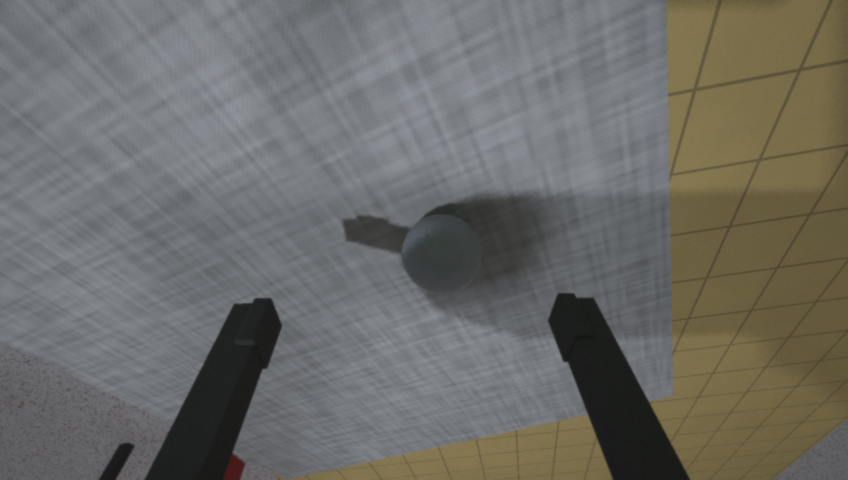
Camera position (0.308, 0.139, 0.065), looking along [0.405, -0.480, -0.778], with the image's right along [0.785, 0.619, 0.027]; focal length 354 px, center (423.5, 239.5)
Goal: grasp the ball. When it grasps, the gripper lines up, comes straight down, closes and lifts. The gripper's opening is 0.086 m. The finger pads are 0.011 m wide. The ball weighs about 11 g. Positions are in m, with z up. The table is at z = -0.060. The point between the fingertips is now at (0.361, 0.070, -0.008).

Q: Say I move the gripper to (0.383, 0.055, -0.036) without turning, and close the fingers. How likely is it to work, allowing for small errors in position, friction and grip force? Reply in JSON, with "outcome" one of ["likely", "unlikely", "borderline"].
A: {"outcome": "unlikely"}

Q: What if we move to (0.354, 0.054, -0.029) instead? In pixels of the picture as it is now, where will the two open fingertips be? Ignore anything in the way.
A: (256, 282) and (488, 278)

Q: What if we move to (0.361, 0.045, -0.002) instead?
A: (240, 366) and (498, 360)
